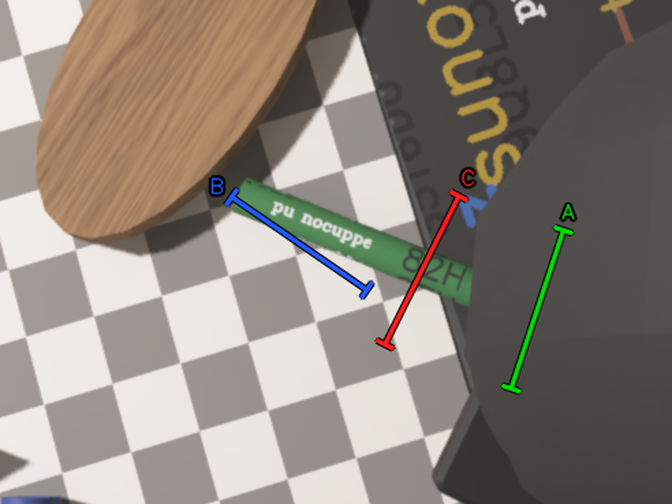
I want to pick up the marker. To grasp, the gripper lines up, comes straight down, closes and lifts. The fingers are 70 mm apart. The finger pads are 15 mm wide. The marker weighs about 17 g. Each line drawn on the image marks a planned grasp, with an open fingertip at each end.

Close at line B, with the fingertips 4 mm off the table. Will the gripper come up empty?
Yes.
